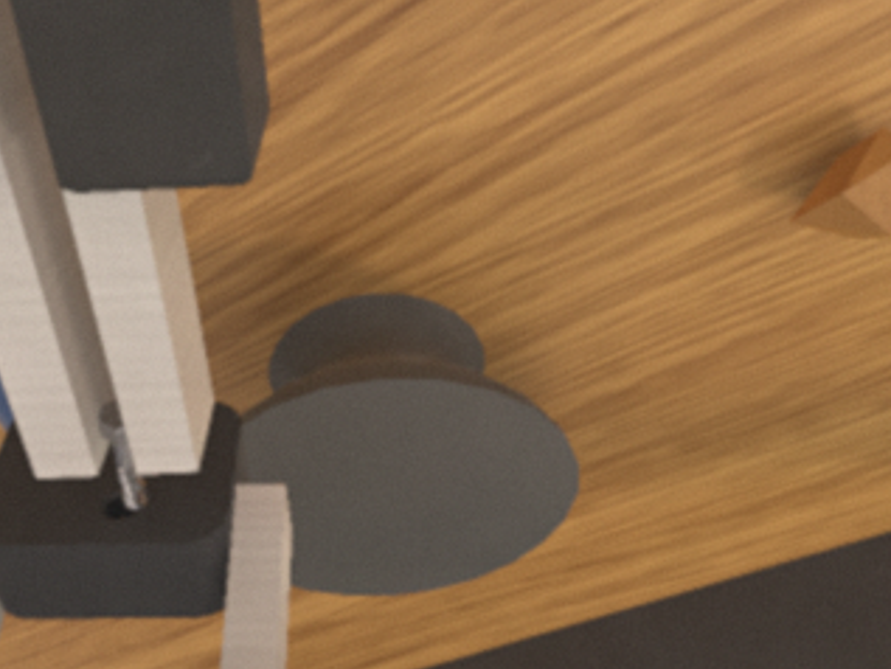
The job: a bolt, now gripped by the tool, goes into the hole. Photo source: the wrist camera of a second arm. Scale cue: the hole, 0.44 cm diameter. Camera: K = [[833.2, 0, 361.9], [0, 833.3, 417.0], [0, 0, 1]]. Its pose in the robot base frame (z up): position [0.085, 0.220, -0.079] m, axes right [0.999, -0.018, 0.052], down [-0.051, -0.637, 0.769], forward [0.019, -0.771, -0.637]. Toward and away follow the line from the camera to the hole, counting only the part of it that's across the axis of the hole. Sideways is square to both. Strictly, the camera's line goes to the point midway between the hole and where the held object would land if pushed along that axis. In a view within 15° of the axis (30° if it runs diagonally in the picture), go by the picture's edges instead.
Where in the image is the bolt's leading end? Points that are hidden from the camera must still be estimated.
[135, 500]

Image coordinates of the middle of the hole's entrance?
[120, 504]

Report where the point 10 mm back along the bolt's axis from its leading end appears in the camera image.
[127, 458]

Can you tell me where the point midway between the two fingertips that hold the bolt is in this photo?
[130, 438]

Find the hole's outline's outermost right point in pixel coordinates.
[136, 500]

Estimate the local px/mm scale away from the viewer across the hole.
5.2

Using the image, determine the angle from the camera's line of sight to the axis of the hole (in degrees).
45

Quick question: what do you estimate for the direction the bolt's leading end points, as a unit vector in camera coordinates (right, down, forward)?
[-0.11, 0.61, 0.79]

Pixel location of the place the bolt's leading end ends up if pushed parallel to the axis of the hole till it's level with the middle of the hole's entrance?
[137, 505]

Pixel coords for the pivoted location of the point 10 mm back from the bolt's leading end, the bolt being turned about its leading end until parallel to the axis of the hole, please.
[122, 446]

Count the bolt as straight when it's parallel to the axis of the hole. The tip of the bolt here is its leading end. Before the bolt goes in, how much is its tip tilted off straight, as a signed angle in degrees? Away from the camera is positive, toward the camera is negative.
+13°

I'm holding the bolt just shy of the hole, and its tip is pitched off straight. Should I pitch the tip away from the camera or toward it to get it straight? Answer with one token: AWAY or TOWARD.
TOWARD

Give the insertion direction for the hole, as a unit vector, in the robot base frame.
[-0.03, -0.99, 0.16]

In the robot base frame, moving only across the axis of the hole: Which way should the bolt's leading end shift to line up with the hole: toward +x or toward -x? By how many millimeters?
2 mm -x

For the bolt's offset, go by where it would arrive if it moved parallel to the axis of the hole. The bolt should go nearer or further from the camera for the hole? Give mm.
Further, 1 mm.

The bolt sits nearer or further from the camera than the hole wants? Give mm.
Nearer, 1 mm.

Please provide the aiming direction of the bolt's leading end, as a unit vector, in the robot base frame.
[-0.13, -0.99, -0.04]
